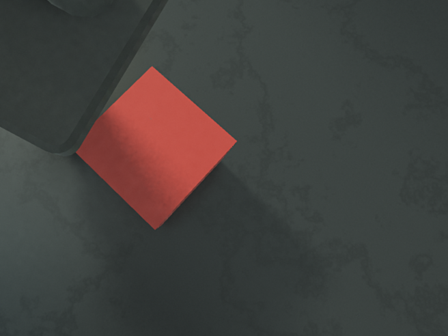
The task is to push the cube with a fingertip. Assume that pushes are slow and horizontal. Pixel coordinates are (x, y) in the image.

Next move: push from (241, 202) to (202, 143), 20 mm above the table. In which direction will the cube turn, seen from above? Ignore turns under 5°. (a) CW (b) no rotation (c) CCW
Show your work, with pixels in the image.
In the image, it goes mostly up.
The center of mass is at (157, 154).
The push's line passes right of the center of mass.
Pushing up, right of the center of mass, turns it counterclockwise.
Answer: c
